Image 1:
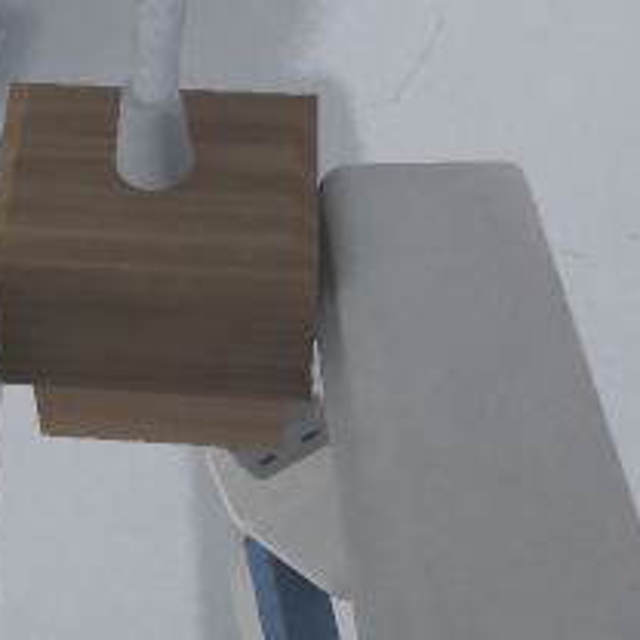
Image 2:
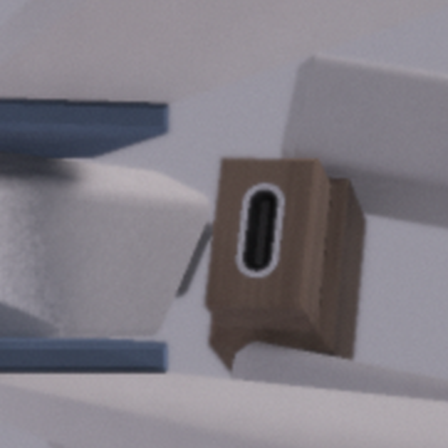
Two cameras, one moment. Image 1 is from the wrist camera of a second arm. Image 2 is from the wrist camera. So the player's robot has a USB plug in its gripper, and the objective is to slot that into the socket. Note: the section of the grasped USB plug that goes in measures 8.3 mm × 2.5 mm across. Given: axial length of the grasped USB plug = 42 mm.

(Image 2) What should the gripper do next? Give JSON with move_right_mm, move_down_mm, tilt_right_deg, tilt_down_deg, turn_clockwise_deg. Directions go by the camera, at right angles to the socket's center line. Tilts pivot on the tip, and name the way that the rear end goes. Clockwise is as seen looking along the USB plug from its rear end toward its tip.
{"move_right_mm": 4.6, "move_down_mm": -6.4, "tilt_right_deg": 15, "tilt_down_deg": -15, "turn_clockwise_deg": -25}
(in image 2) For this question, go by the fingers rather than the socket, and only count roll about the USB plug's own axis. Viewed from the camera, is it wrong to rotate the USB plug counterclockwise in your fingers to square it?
No
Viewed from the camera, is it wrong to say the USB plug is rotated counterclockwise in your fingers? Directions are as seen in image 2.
Yes
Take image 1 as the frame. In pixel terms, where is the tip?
(268, 421)
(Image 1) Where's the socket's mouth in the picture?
(166, 377)
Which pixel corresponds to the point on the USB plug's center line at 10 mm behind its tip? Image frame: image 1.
(305, 456)
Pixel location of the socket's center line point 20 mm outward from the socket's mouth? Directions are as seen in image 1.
(174, 513)
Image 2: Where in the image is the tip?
(190, 257)
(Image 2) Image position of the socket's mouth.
(260, 230)
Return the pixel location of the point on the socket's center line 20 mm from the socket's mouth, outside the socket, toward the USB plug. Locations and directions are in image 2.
(216, 154)
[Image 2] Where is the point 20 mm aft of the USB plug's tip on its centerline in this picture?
(80, 250)
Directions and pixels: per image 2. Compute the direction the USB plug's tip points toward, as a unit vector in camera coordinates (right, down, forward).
[0.55, 0.00, 0.84]
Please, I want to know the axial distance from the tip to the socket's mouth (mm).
11.7
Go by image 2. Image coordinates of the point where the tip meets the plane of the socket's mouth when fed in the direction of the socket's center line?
(217, 295)
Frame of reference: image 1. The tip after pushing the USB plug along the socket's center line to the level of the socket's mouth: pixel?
(271, 336)
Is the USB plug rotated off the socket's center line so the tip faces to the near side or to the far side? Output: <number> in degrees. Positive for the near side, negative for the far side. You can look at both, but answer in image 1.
+13
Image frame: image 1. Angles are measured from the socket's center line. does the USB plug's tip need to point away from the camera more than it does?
yes
